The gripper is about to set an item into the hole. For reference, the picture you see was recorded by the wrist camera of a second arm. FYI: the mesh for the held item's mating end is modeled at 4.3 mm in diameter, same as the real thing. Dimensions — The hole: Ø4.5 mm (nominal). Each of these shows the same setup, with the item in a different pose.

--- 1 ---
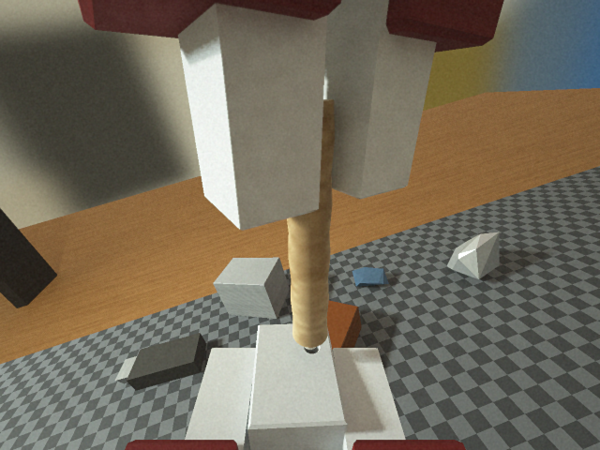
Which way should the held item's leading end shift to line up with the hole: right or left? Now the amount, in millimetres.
Right, 0.5 mm
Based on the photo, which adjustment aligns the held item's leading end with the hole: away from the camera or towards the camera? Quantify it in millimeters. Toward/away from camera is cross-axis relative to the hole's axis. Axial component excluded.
Away, 1.6 mm
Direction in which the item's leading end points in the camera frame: [0.04, 0.88, 0.48]

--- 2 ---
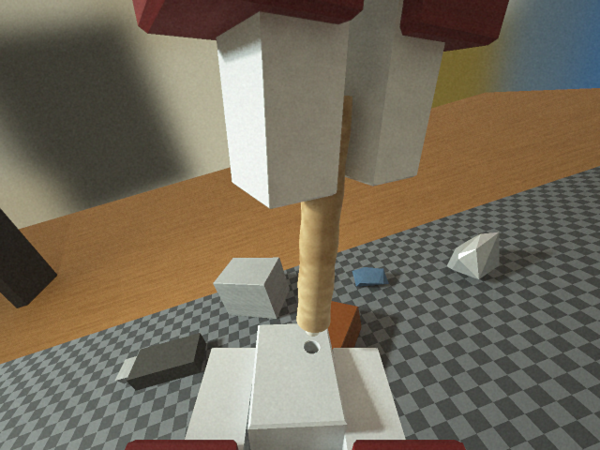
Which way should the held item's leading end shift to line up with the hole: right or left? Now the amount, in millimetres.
Left, 0.1 mm
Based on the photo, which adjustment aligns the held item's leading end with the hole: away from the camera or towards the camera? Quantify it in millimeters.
Towards, 2.3 mm
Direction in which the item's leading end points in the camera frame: [-0.02, 0.90, 0.44]

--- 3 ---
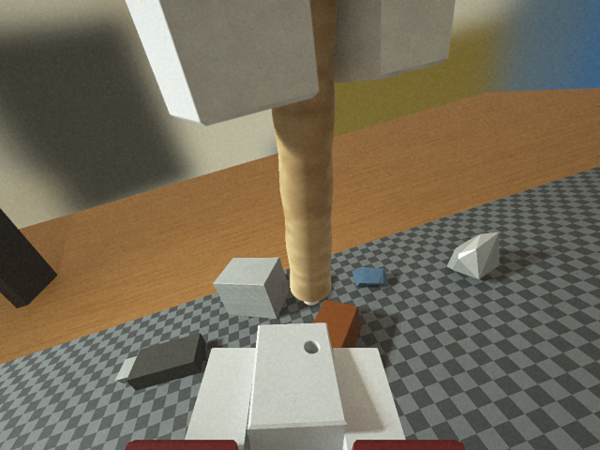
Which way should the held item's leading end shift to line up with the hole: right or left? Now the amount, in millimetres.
Right, 0.6 mm
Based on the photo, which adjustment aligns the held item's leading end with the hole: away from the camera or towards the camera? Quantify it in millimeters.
Away, 3.5 mm
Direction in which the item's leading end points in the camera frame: [0.07, 0.82, 0.57]

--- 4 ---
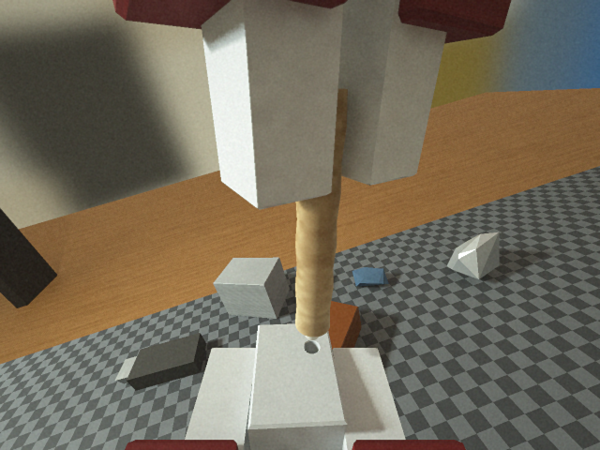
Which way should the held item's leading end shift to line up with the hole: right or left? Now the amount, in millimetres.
0.0 mm
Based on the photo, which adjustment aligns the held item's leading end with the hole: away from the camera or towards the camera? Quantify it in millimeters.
Towards, 0.1 mm
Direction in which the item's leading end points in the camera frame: [0.00, 0.89, 0.45]

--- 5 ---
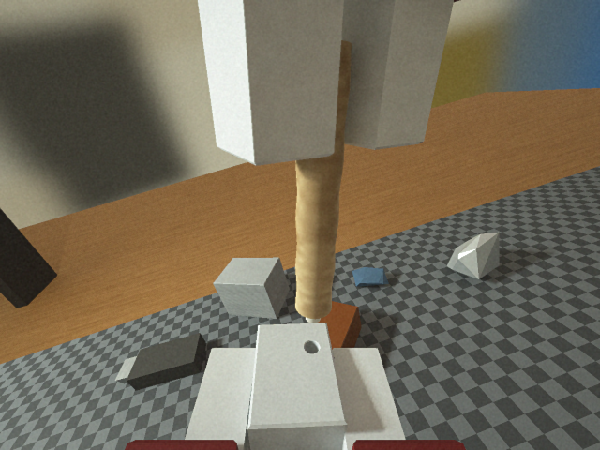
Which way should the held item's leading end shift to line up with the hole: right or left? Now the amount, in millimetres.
0.0 mm
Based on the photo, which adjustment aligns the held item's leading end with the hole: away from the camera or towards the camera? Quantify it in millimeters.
0.0 mm
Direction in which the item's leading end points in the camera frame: [0.00, 0.89, 0.45]

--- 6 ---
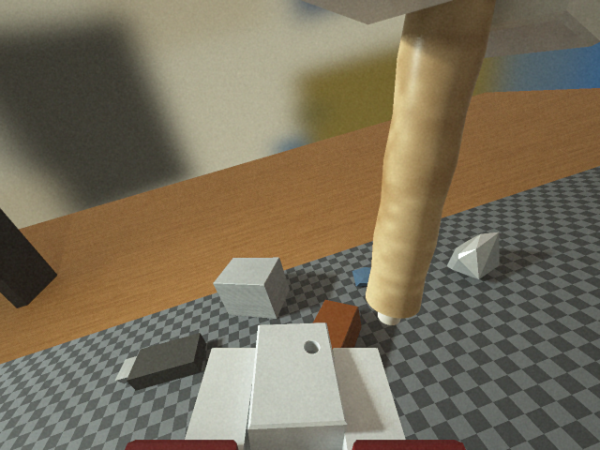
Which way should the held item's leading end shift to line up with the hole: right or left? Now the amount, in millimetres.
Left, 17.0 mm
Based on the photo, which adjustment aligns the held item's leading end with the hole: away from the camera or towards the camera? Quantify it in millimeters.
Away, 11.8 mm
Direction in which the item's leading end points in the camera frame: [0.01, 0.90, 0.44]

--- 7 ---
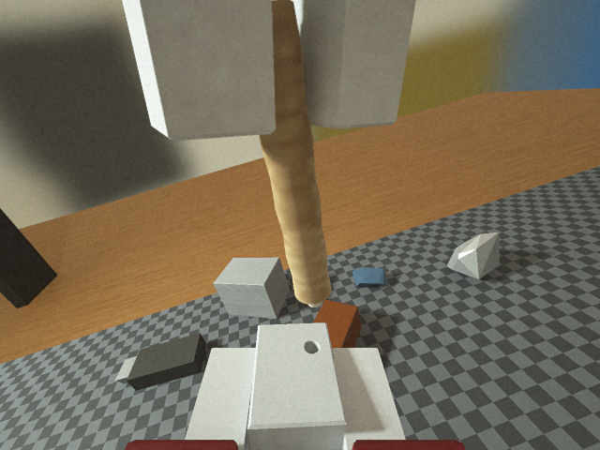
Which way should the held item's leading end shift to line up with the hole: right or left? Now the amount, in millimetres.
Left, 0.3 mm
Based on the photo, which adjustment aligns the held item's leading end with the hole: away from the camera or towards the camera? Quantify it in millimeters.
Towards, 1.2 mm
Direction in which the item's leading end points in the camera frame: [0.16, 0.83, 0.53]

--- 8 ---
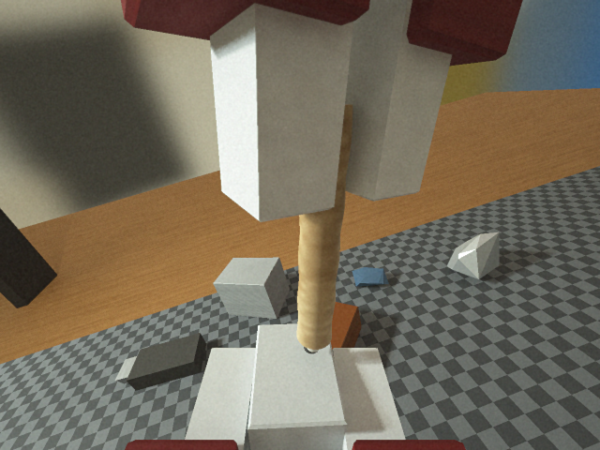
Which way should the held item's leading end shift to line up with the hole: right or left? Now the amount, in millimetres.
Left, 0.5 mm
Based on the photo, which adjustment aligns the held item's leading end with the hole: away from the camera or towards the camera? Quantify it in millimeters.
Away, 1.9 mm
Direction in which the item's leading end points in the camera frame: [-0.01, 0.89, 0.45]
